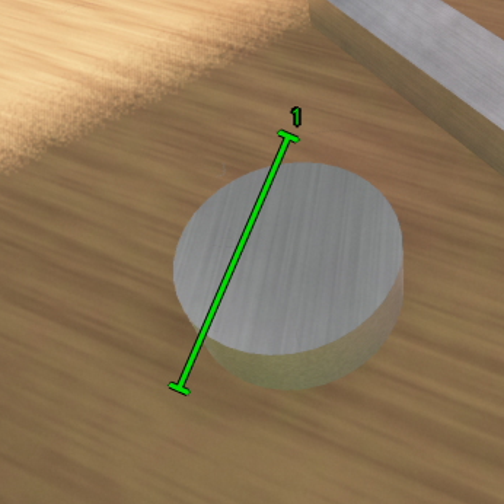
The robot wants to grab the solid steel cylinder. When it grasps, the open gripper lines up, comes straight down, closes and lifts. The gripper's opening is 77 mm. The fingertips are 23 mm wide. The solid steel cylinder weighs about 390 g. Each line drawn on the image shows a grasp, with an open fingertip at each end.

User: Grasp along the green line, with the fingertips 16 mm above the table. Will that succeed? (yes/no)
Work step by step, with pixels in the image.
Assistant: Open fingertips: [178, 388] and [288, 136]
Way in: clear.
The fingers overlap it by 4 mm from their tips.
Width at the pads: 55 mm
Once gripped, the pads press on it about 5° from head-on.
Weight: about 390 g
Center of mass: [295, 268], 13 mm horizontally from the middle of where it's gripped
The pads can hold that.
Answer: yes
